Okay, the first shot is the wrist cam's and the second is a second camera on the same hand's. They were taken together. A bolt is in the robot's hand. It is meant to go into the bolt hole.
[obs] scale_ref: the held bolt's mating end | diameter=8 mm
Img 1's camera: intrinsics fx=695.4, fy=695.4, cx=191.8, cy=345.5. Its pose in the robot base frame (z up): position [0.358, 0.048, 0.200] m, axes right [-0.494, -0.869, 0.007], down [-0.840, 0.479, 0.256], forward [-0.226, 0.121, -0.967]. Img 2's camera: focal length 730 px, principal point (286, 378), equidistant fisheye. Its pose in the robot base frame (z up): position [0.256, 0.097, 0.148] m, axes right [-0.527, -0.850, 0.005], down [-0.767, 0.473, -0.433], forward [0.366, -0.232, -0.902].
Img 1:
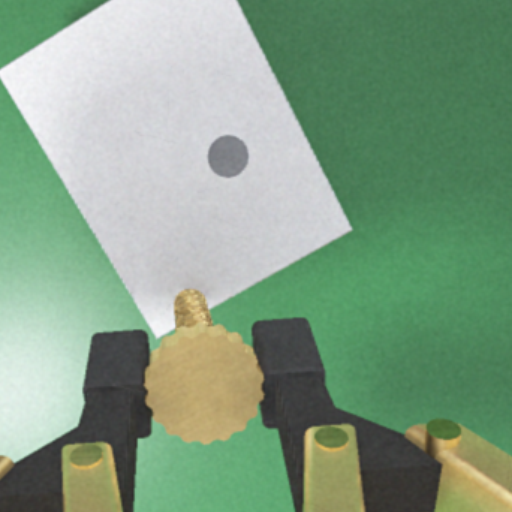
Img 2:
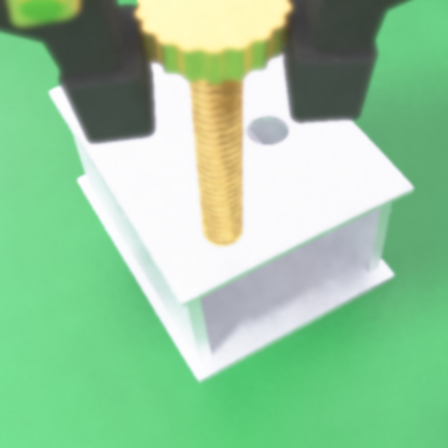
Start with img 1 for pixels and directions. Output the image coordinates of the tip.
(190, 304)

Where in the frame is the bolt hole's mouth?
(228, 156)

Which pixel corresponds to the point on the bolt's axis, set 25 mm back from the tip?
(195, 337)

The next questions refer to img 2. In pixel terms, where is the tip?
(222, 230)

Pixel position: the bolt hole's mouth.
(267, 130)

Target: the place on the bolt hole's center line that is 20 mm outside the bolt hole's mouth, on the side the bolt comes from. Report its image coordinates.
(266, 59)

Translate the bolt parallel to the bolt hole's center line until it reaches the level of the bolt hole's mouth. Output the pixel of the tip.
(225, 254)

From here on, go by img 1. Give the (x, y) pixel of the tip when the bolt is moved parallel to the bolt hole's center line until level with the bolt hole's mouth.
(189, 298)

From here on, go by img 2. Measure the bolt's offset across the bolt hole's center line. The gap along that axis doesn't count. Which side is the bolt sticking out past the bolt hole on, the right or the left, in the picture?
left

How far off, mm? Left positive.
10.0 mm

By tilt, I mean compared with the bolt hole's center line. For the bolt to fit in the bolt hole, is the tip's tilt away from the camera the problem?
Yes

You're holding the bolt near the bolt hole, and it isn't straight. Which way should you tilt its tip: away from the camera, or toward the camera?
toward

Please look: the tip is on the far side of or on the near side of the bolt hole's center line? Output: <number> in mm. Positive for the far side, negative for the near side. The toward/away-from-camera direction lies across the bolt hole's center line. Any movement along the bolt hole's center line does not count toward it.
-32.7

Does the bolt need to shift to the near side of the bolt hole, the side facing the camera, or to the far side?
far

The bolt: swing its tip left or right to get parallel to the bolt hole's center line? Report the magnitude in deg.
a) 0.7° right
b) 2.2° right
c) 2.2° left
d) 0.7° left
b

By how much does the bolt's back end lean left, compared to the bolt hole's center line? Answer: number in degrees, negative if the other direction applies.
-2.2
